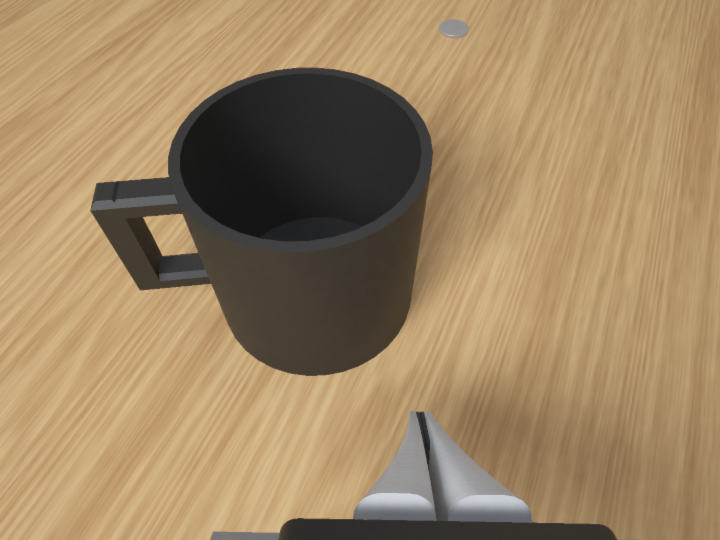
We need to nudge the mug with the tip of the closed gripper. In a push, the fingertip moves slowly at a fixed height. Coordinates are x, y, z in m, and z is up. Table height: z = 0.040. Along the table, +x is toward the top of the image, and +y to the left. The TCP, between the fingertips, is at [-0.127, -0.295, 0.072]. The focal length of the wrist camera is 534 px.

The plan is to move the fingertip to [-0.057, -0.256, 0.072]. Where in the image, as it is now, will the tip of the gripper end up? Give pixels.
[303, 248]

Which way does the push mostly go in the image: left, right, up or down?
up

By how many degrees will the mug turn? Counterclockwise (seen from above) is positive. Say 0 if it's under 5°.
0

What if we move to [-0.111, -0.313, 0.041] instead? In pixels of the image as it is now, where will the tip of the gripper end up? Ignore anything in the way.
[458, 418]
